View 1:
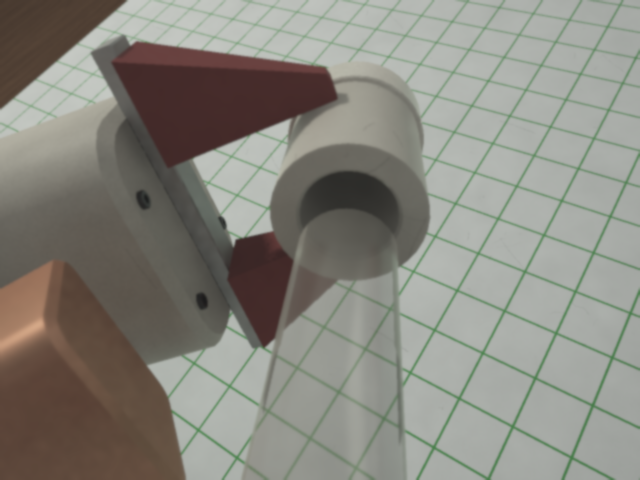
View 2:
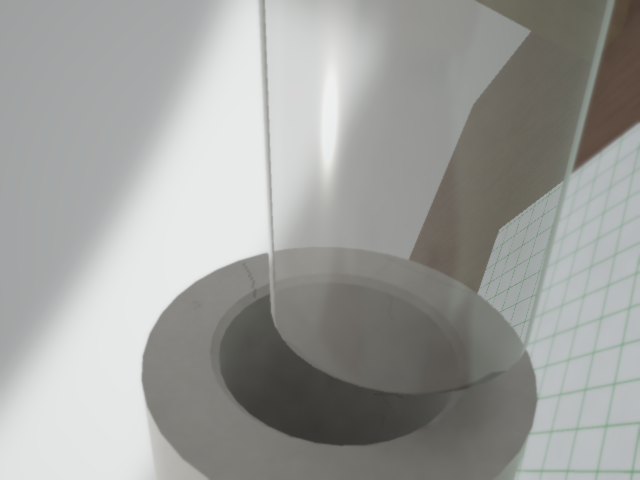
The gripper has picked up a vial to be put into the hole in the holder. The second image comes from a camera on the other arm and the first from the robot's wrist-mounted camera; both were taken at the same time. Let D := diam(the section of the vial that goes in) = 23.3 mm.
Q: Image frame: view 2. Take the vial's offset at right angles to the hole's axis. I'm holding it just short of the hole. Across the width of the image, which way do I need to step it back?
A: To the left.
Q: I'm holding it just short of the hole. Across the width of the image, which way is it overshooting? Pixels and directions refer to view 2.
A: To the right.
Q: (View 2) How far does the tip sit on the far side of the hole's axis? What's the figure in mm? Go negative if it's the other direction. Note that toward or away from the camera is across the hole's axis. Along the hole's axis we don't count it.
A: -1.3
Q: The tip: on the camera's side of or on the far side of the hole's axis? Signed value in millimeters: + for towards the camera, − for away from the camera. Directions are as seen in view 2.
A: 1.3
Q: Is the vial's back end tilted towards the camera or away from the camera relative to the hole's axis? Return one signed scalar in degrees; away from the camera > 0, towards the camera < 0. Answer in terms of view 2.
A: 0.0
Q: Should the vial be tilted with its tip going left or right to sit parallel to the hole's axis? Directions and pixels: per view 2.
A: left
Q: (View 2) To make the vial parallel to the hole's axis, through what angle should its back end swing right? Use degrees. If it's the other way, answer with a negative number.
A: 2.3
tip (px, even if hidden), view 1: (347, 250)
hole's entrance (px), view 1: (348, 217)
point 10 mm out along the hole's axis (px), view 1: (347, 240)
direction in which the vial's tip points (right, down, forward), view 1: [0.10, -0.52, 0.85]
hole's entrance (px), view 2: (339, 343)
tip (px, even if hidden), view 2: (397, 310)
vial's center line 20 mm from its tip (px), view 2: (418, 94)
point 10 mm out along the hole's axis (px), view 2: (346, 258)
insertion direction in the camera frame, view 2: [-0.05, 0.87, 0.50]
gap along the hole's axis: 5.9 mm
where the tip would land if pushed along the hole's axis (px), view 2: (390, 358)
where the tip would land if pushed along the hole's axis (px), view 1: (348, 236)
